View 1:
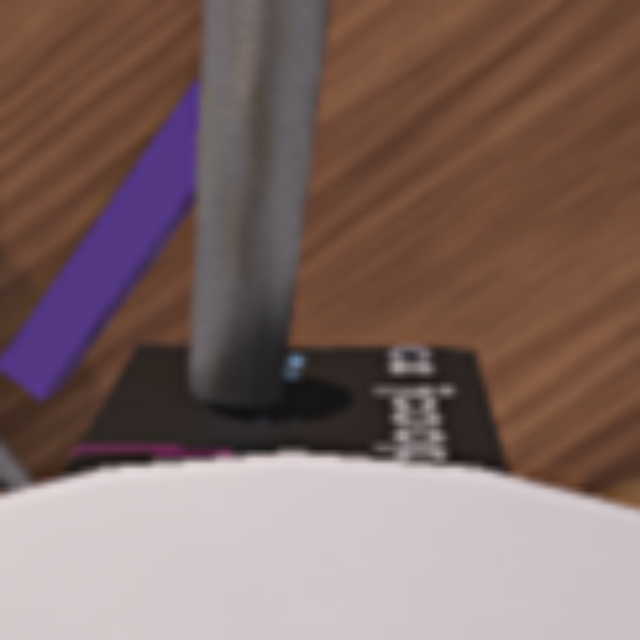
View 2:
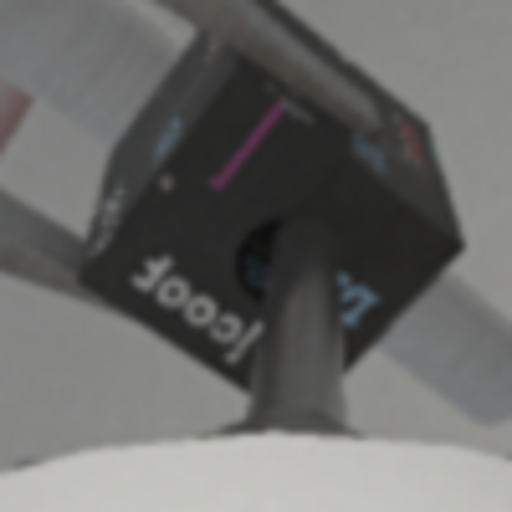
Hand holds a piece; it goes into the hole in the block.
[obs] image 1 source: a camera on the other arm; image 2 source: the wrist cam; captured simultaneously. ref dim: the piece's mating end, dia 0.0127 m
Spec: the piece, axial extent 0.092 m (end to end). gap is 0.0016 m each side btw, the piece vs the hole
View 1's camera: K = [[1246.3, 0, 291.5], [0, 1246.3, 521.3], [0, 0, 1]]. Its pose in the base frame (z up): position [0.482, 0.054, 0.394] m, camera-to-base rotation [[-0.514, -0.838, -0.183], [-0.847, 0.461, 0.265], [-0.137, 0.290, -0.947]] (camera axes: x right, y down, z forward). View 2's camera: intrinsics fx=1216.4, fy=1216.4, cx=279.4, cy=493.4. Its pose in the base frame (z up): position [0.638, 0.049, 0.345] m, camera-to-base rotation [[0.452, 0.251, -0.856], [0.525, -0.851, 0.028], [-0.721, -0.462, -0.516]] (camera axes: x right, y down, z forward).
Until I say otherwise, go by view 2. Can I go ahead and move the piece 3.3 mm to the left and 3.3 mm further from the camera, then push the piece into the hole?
Not yet. Tilt the piece's rear end 4 degrees to the right and 4 degrees nearer to the camera, pivoting on its leading end. Then make that move, and push it straight in.
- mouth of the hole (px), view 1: (279, 398)
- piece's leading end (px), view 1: (236, 391)
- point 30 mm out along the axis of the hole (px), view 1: (276, 106)
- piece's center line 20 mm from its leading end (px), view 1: (251, 203)
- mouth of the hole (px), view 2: (286, 265)
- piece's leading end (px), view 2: (307, 246)
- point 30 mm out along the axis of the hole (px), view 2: (289, 365)
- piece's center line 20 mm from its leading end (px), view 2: (302, 318)
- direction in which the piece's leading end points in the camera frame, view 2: [0.05, -0.66, 0.75]
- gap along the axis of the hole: 0.7 mm
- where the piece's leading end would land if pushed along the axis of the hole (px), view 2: (307, 244)
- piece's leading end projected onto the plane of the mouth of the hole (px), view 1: (236, 396)
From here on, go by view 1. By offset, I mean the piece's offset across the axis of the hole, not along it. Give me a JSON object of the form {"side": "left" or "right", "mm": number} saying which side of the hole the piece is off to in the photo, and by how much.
{"side": "left", "mm": 4.7}
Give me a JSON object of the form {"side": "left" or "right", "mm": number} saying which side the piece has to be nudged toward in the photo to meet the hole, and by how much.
{"side": "right", "mm": 4.7}
